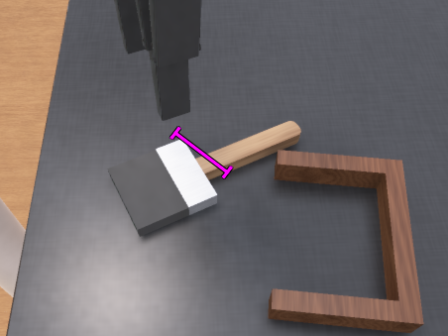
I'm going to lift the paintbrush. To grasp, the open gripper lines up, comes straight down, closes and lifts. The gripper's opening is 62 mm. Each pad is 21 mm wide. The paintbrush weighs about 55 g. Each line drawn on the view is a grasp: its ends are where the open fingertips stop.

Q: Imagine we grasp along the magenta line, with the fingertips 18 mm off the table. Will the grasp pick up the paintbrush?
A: No.
